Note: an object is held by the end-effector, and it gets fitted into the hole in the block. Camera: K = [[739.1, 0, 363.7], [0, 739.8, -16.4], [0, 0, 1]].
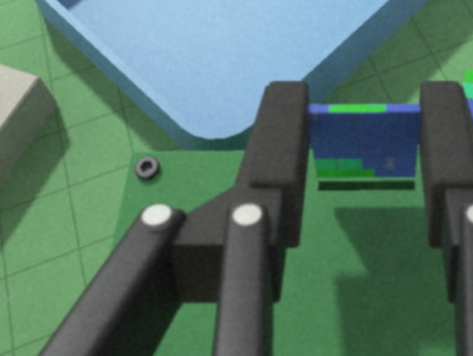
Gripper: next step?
It's lined up and straight, so slide it straight in.
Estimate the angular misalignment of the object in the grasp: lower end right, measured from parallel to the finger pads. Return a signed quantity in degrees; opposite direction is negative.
1
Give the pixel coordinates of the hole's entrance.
(366, 185)
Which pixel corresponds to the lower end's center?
(366, 173)
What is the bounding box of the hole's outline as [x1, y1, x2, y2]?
[317, 180, 415, 190]
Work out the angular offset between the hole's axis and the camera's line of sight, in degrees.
24°
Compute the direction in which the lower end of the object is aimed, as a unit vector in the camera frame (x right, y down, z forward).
[0.02, 0.63, 0.78]
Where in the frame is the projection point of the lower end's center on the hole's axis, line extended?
(366, 173)
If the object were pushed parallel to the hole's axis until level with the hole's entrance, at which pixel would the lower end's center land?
(366, 185)
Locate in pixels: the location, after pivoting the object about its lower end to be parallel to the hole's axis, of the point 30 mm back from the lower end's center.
(363, 112)
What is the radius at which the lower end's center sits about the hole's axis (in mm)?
0.1 mm
